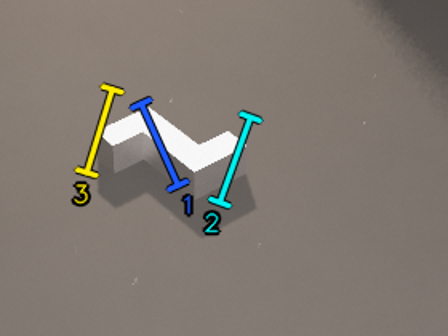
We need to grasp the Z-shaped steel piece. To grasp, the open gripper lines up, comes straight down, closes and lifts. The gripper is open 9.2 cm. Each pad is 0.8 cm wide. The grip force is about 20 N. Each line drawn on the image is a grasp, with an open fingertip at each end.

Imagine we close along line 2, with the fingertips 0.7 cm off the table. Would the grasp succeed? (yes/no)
no
